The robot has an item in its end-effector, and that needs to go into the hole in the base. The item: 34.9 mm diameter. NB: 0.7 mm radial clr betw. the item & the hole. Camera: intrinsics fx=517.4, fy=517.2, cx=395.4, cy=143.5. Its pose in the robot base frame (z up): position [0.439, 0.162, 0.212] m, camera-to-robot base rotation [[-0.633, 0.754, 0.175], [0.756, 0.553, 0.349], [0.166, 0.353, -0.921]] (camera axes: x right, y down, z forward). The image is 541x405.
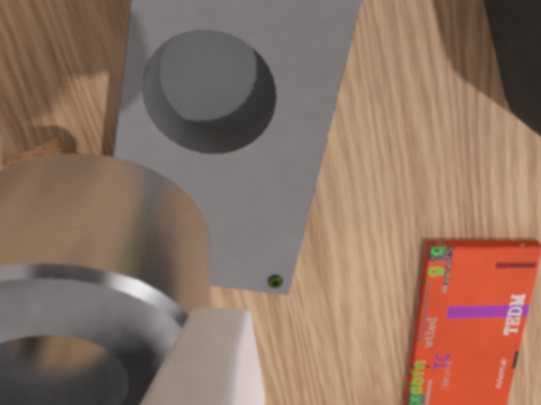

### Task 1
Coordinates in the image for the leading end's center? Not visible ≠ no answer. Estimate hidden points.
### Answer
[91, 253]
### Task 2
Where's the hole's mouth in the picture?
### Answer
[210, 94]
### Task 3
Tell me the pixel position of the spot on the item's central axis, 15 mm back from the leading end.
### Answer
[66, 328]
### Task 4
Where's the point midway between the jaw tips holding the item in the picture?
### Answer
[63, 352]
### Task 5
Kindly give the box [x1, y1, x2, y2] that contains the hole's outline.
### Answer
[141, 30, 276, 153]
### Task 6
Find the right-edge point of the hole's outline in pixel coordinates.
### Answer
[276, 91]
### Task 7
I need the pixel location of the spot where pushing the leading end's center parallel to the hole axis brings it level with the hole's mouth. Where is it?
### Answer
[188, 111]
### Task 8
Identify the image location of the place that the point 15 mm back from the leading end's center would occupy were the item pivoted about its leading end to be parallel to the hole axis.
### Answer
[46, 318]
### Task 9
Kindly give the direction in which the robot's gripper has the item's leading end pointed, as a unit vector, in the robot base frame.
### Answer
[-0.03, -0.18, -0.98]
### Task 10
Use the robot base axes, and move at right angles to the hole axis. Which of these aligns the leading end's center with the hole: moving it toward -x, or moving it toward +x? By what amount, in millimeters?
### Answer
7.8 mm -x
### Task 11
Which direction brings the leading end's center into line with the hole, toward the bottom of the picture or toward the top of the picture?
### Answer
Up
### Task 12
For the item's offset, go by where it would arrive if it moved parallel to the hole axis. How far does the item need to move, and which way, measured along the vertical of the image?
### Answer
4.6 mm toward the top
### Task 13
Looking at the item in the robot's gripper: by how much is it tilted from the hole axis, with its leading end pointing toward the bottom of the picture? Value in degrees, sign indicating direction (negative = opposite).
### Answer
-8
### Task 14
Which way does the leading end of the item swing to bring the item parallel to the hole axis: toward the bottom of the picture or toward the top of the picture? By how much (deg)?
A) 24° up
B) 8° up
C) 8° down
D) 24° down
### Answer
C
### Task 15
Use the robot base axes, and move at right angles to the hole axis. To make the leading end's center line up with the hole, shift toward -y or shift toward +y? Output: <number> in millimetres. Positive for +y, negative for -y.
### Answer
2.1
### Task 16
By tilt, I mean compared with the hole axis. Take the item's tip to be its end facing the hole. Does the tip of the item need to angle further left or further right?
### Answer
Further right
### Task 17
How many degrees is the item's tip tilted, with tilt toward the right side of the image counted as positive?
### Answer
-7°
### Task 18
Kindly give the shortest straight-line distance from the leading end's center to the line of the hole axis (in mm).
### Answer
8.1
